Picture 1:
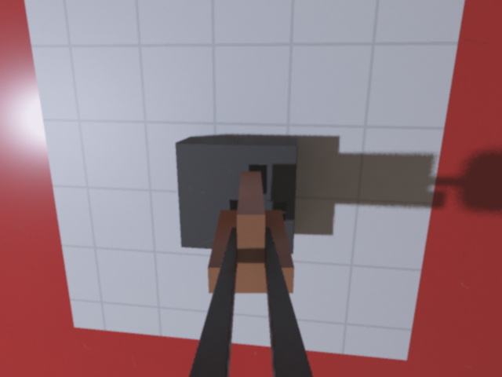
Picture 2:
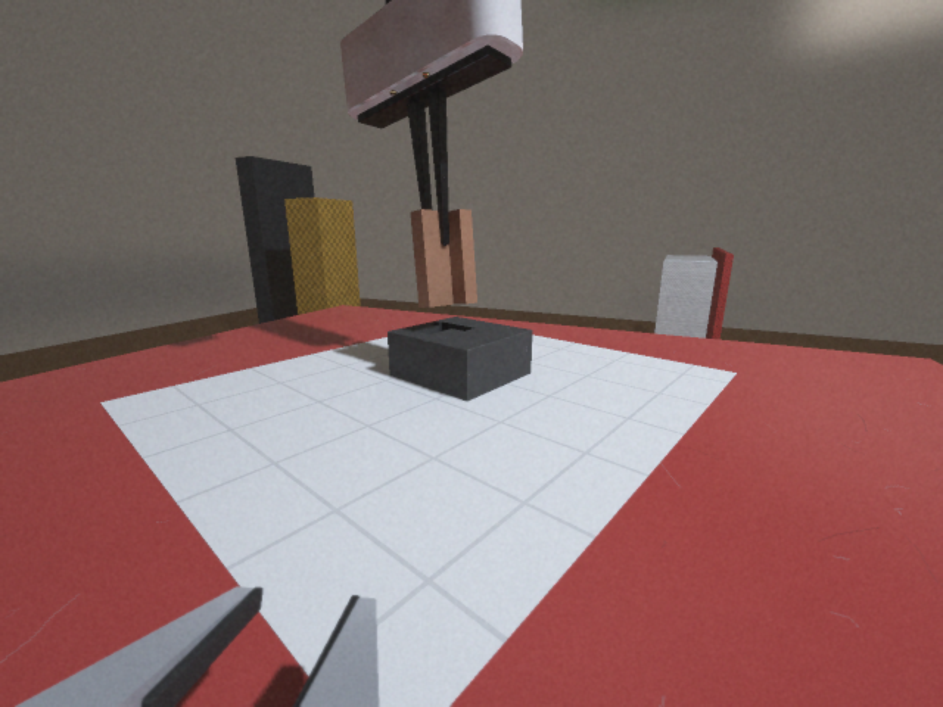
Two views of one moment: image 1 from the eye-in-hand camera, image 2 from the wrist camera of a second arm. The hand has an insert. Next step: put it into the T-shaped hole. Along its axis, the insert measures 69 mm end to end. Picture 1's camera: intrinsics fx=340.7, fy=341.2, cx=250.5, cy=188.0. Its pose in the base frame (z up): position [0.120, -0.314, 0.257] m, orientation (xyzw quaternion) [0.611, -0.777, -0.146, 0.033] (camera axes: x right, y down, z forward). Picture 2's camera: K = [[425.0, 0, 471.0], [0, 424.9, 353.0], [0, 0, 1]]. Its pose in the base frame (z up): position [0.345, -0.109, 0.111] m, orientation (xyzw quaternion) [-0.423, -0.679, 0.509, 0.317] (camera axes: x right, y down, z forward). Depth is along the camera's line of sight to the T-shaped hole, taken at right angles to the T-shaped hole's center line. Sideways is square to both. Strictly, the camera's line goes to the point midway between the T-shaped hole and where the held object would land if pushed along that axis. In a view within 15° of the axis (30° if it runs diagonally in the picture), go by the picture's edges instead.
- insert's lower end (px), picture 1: (251, 201)
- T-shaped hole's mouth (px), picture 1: (257, 192)
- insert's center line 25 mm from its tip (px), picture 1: (251, 216)
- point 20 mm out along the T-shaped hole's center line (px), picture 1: (254, 201)
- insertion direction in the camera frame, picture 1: [0.13, -0.27, 0.96]
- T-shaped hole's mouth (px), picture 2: (441, 328)
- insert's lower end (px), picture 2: (442, 305)
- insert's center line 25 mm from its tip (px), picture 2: (439, 272)
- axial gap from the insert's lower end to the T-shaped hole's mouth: 18.9 mm
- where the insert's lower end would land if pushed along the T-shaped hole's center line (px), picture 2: (443, 329)
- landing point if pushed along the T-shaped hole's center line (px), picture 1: (254, 192)
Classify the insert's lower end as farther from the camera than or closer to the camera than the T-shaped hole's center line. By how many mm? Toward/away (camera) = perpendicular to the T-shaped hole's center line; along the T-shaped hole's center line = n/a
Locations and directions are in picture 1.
0.8 mm farther
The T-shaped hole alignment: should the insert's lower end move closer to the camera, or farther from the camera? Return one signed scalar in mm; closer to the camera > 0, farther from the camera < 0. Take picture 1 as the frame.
0.8
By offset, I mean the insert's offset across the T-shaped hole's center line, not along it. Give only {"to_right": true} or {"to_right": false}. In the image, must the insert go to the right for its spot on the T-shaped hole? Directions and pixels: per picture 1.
{"to_right": true}
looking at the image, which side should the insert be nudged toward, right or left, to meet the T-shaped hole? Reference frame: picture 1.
right
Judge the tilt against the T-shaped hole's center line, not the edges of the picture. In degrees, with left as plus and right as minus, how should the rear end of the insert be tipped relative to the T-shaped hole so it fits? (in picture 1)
+8°
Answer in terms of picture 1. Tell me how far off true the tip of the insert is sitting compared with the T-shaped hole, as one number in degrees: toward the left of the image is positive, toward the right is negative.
8°
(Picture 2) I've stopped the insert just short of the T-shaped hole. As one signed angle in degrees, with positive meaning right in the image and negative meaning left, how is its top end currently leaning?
-3°
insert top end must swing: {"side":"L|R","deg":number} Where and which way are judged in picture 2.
{"side":"R","deg":3}
